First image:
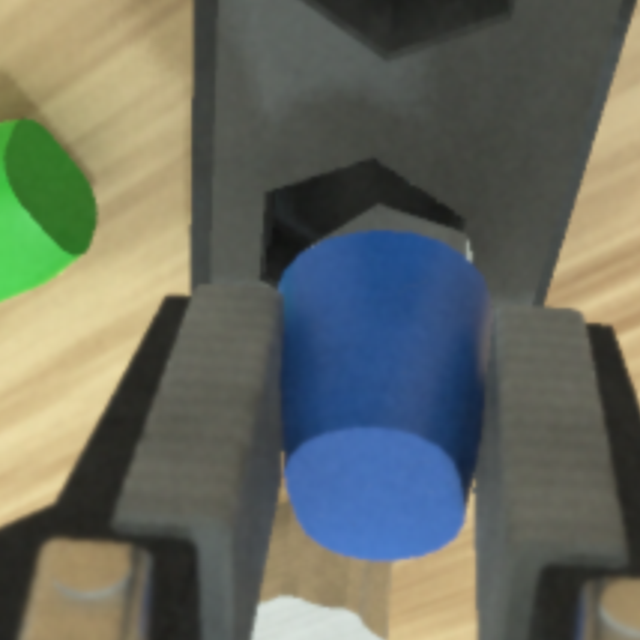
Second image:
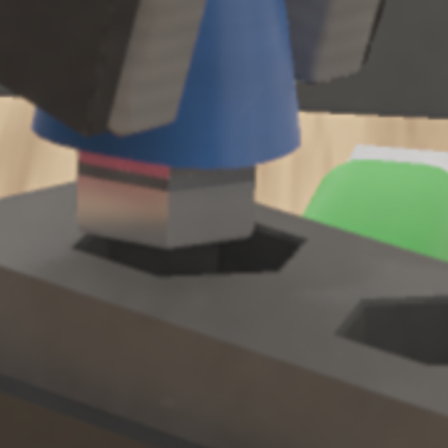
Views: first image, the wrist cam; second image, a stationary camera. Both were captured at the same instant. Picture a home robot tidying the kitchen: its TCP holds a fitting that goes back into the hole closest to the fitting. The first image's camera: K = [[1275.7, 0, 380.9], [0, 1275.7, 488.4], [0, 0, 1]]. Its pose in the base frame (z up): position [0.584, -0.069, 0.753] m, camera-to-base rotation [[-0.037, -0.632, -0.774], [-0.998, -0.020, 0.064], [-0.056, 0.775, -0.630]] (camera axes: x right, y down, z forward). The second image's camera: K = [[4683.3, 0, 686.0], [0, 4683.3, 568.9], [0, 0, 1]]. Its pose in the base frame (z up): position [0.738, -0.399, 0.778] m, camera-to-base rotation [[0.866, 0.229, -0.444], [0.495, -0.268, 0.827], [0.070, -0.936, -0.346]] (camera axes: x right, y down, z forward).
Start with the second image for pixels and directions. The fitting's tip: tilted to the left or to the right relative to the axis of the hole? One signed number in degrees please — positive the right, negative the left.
0.0
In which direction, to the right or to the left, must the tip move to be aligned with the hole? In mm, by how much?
3 mm right
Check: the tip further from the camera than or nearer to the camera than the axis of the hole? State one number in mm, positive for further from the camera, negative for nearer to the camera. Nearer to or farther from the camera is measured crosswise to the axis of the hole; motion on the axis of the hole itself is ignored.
-2
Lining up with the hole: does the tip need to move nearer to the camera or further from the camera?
further
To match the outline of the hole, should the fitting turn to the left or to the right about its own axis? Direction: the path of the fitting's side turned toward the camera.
left
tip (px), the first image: (392, 274)
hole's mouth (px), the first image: (359, 250)
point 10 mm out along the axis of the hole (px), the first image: (352, 319)
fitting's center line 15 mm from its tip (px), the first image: (384, 385)
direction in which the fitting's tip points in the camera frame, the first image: [0.06, -0.77, 0.63]
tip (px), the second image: (163, 220)
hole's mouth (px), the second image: (190, 243)
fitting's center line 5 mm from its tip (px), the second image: (165, 167)
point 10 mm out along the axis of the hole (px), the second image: (194, 138)
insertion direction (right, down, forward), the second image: [-0.07, 0.94, 0.35]
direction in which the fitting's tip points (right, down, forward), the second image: [-0.07, 0.94, 0.35]
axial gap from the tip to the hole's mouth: 3 mm
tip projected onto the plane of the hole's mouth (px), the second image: (162, 250)
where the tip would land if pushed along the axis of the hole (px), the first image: (394, 255)
